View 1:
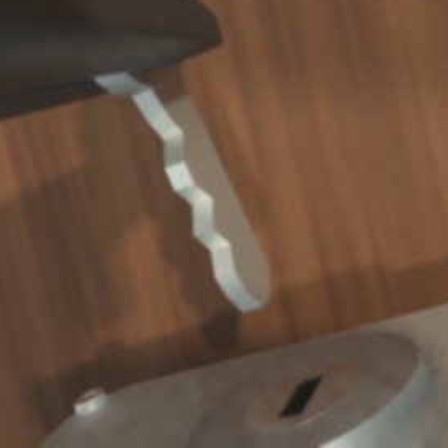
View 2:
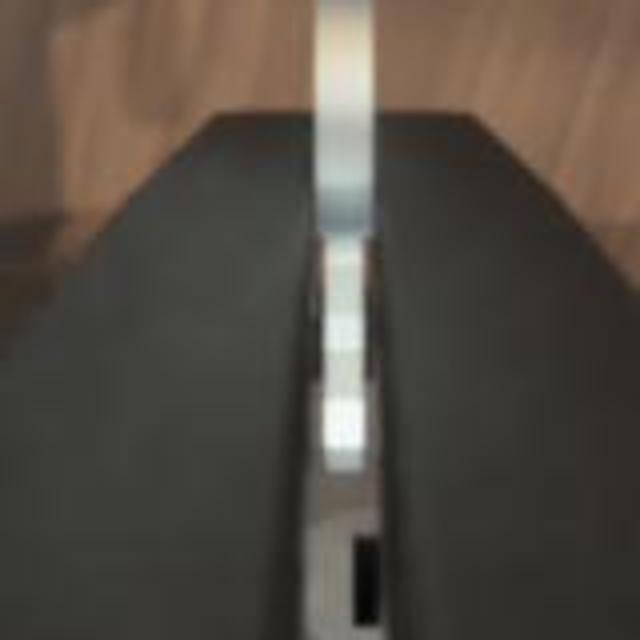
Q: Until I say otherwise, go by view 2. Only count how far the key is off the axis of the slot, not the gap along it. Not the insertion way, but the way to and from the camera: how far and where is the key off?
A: 4 mm too far from the camera

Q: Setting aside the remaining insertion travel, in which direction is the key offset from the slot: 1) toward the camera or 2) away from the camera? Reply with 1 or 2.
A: 2

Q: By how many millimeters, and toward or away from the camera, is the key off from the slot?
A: 4 mm away from the camera.

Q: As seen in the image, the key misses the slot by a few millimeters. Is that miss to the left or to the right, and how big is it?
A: To the left, 2 mm

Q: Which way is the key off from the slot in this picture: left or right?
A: left
